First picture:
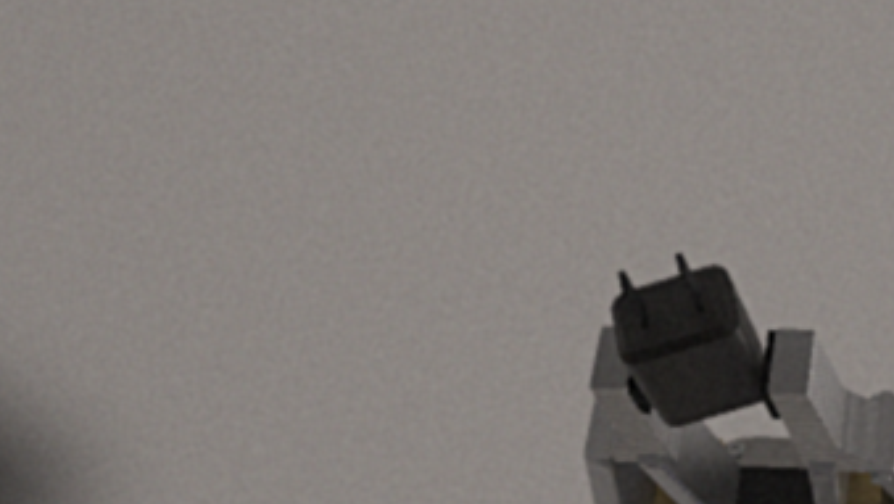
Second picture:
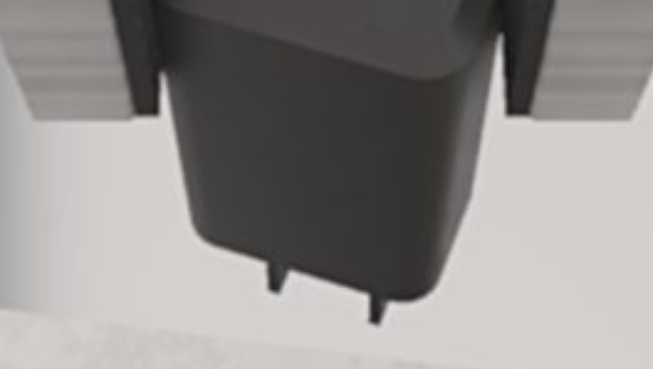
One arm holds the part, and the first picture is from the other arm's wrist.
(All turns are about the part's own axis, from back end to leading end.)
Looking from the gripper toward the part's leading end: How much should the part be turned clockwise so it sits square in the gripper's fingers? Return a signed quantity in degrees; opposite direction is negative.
-20
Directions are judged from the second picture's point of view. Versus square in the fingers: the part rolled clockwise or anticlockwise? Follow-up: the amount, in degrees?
Clockwise, 20°
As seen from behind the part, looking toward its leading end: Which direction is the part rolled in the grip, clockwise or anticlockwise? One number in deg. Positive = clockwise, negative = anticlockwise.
20
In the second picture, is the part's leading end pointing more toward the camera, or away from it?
Away
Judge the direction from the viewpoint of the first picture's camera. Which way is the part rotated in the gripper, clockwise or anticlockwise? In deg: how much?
Anticlockwise, 20°
